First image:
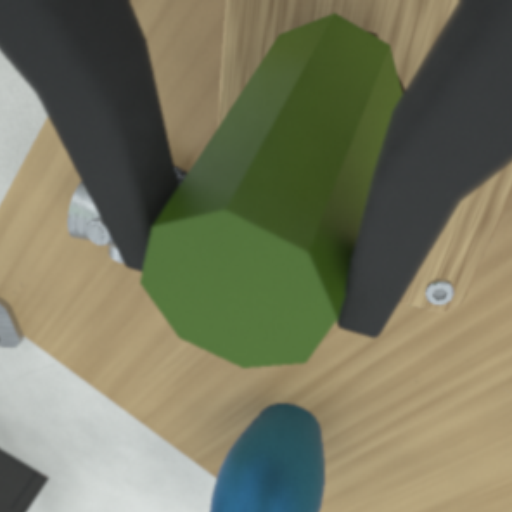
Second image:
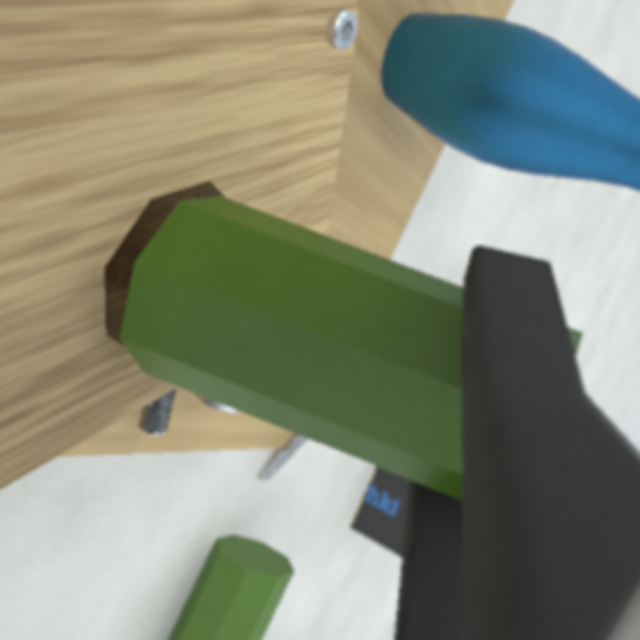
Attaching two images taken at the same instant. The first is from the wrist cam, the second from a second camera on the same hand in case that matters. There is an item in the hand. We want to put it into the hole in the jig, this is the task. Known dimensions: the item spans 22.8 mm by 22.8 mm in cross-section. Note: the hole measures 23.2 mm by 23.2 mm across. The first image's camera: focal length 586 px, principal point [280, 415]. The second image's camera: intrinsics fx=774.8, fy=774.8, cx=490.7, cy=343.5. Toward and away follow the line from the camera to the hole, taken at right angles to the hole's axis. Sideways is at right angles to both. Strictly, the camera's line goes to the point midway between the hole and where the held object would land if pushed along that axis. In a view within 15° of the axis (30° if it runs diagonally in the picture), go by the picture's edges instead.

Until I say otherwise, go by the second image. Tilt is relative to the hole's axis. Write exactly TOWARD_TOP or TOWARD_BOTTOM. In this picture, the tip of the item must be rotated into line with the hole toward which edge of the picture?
TOWARD_TOP

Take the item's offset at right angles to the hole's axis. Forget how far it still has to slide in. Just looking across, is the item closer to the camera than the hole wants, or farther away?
closer

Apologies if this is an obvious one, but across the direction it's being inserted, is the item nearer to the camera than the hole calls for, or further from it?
nearer

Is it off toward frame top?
No

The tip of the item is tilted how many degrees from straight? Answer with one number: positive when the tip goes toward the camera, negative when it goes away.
+10°

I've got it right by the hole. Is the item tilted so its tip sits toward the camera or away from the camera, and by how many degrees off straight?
Tip toward the camera, 10°
